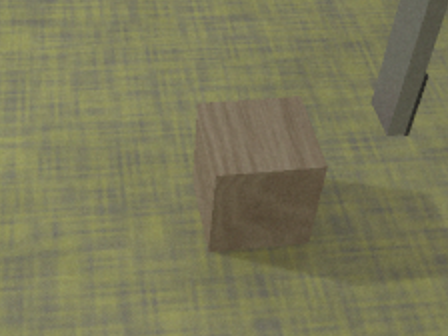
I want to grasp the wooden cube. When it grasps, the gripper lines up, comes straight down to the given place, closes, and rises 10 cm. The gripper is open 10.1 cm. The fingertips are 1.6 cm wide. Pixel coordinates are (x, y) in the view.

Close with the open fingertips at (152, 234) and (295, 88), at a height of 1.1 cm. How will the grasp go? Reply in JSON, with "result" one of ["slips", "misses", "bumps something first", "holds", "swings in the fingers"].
{"result": "slips"}
